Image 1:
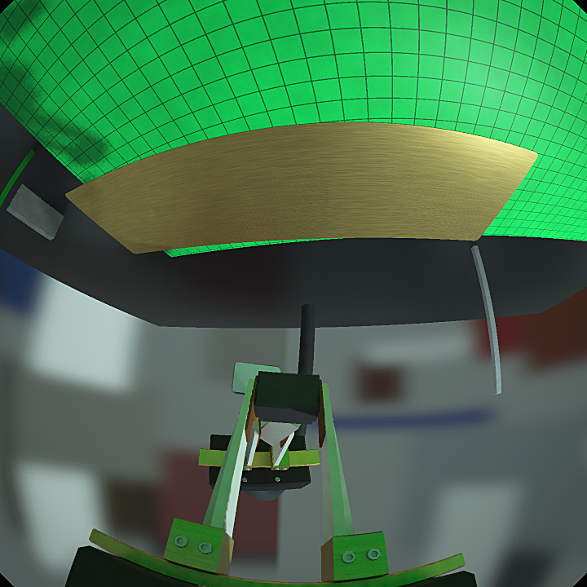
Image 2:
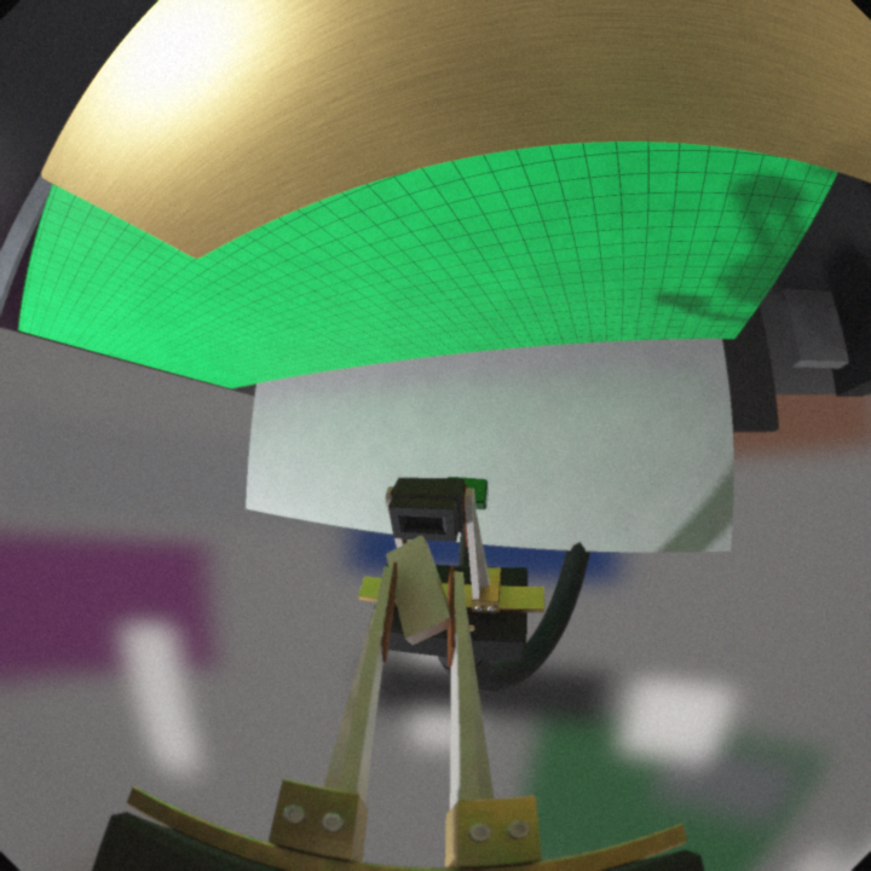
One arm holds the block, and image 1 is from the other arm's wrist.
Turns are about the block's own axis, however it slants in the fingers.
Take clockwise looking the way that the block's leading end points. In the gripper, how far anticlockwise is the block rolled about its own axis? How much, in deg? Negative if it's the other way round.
31

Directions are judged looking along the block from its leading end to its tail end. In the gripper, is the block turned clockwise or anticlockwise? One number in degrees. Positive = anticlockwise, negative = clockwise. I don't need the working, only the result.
-31

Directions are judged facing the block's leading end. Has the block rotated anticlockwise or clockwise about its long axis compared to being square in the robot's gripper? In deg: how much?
clockwise, 31°

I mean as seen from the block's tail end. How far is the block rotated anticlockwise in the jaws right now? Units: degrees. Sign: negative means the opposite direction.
31

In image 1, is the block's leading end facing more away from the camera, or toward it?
toward
